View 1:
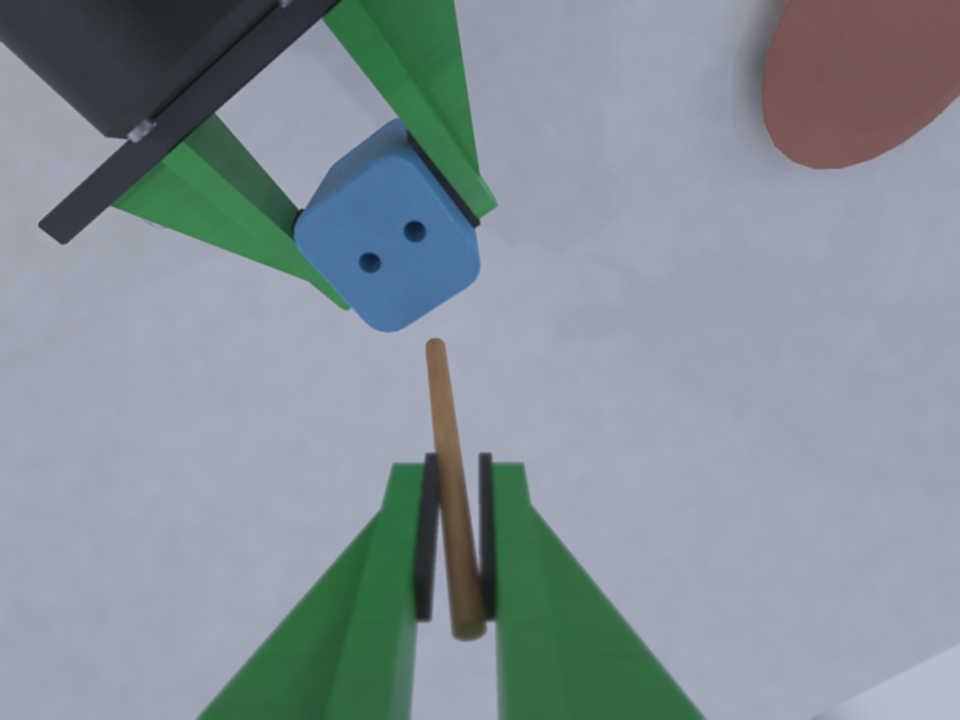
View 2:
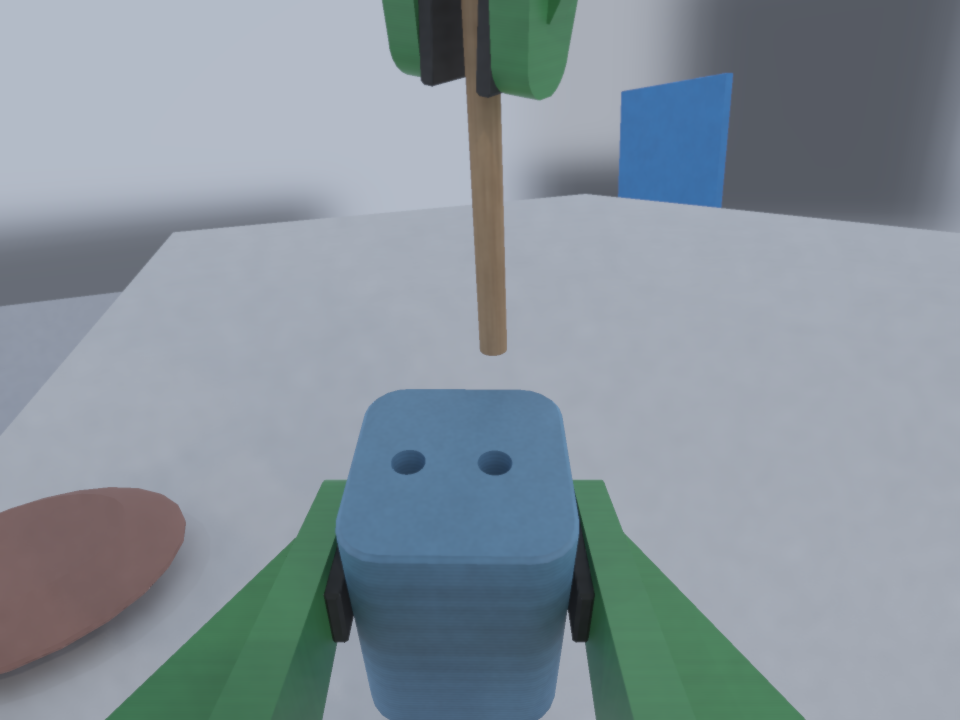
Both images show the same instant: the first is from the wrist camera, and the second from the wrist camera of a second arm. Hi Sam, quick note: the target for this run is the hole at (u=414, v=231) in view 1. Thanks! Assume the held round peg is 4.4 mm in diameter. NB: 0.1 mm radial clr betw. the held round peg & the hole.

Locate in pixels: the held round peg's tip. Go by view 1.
[435, 346]
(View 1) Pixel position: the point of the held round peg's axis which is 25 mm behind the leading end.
[444, 418]
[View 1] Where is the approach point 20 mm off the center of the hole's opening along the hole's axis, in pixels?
[410, 272]
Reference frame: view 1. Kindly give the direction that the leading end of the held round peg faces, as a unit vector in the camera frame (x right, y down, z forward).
[-0.13, -0.55, 0.82]
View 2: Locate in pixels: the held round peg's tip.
[493, 349]
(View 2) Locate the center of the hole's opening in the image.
[408, 462]
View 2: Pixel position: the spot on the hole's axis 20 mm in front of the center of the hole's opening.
[395, 335]
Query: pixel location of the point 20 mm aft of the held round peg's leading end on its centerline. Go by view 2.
[488, 229]
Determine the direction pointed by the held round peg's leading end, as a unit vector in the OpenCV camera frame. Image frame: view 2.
[0.05, 0.85, 0.52]
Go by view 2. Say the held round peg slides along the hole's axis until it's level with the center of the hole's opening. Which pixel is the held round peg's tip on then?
[493, 364]
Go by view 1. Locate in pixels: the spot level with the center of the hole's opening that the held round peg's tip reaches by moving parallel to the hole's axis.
[435, 339]
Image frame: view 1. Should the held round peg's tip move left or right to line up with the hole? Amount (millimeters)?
5.4 mm left
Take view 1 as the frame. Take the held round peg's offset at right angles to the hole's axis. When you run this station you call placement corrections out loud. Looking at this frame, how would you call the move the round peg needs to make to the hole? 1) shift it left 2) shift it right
1
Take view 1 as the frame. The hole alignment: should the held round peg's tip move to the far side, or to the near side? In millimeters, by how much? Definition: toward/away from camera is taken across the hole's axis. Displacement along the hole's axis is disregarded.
24.6 mm to the near side
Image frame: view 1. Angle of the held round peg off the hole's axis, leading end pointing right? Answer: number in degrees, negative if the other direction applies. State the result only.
-4.2
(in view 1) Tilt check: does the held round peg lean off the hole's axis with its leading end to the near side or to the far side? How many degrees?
1.0° to the near side
